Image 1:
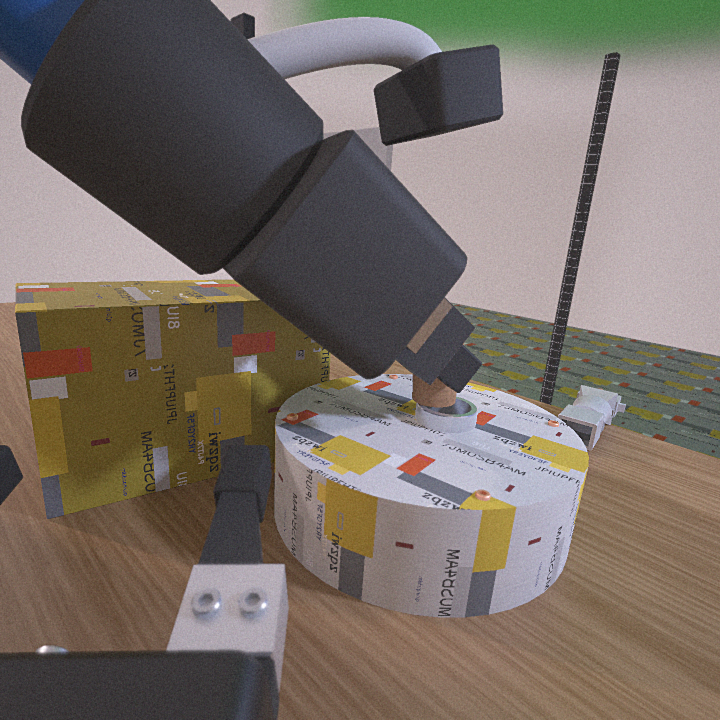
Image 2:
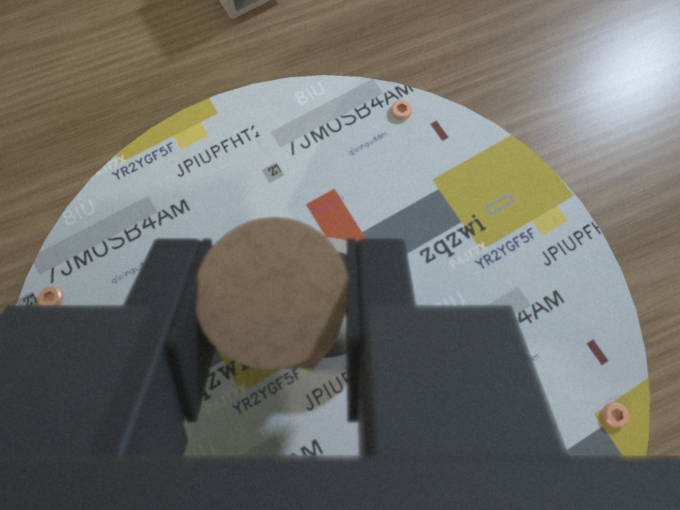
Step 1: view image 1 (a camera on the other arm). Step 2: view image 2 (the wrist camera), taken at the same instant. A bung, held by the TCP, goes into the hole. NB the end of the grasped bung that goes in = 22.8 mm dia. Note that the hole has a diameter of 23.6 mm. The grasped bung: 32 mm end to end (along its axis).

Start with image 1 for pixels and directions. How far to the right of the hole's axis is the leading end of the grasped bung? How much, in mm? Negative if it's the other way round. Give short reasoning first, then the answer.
Lower end at (433, 399), hole at (447, 404)
Gap along the axis ≈ 0.5 mm
Pushed straight in, it lands at (433, 400)
Its miss has a component of 14.0 px to the left
Scale that way ≈ 2.06 px/mm
Offset = 14.0 / 2.06 = 6.8 mm
=> -6.8

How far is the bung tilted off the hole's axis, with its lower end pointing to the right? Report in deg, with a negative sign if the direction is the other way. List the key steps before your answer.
Lower end at (433, 399)
10 mm back along its center line: (435, 380)
If it were straight, that would be at (435, 380)
The difference has a component of 0.6 px to the left
At about 2.05 px/mm, that's 0.6 / 2.05 = 0.3 mm
Its rear end leans asin(0.3 / 10) = 2° that way, so its lower end points to the right
=> 2

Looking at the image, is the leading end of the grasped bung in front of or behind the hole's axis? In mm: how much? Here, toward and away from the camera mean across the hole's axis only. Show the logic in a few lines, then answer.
Lower end at (433, 399), hole at (447, 404)
Gap along the axis ≈ 0.5 mm
Pushed straight in, it lands at (433, 400)
Its miss has a component of 3.1 px away from the viewer
Scale that way ≈ 0.72 px/mm
Offset = 3.1 / 0.72 = 4.3 mm
=> 4.3 mm behind

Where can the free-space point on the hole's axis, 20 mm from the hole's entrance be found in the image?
(452, 365)

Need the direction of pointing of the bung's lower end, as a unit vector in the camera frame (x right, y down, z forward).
[-0.04, 0.95, 0.30]

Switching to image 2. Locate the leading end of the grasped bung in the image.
(291, 317)

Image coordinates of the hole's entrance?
(325, 302)

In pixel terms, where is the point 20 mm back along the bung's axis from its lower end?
(280, 302)

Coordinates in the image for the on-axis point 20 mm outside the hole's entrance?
(323, 281)

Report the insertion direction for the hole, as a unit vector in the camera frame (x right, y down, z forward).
[0.00, 0.27, 0.96]

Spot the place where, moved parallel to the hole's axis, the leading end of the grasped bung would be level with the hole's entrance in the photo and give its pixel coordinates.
(291, 317)

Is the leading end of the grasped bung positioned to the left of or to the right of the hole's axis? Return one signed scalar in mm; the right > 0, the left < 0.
-7.3
